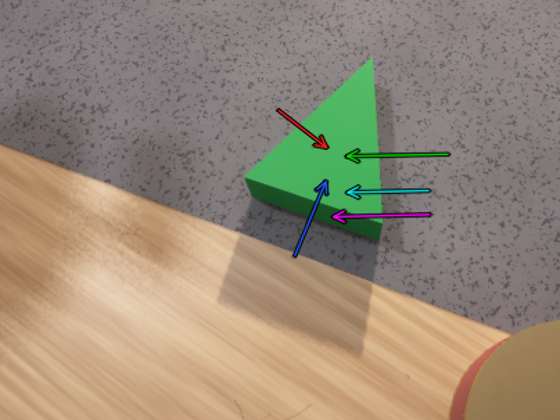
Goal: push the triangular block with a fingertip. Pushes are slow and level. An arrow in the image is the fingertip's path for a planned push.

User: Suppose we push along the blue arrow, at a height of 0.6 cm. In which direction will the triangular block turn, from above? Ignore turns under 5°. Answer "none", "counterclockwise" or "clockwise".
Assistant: none
